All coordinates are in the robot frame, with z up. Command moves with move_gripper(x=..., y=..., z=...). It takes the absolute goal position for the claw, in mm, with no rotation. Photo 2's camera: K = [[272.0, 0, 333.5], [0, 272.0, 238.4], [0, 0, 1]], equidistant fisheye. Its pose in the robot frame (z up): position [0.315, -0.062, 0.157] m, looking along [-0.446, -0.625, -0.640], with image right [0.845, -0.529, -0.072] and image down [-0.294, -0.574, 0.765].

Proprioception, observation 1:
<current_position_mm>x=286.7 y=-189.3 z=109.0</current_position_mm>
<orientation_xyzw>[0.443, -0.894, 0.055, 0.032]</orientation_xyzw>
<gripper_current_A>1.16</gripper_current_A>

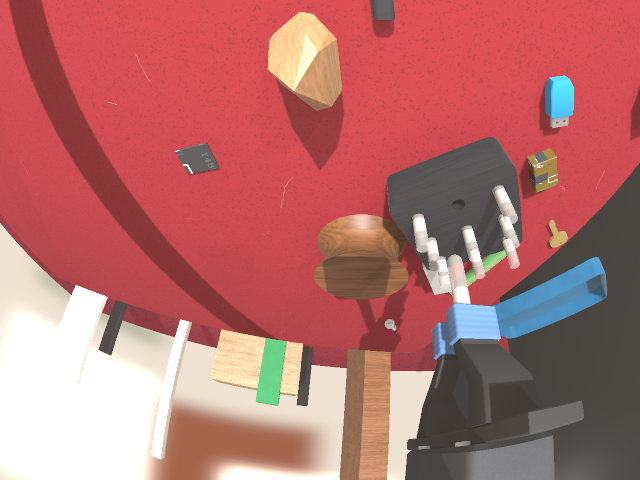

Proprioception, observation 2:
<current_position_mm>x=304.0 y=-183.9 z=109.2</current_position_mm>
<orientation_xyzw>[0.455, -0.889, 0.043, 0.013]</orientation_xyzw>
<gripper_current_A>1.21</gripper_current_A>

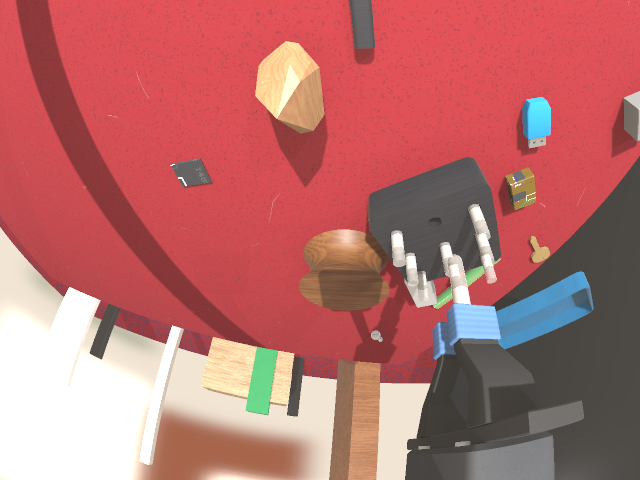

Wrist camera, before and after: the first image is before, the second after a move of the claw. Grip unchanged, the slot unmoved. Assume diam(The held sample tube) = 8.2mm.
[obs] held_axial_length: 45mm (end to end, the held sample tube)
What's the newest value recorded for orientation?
[0.455, -0.889, 0.043, 0.013]
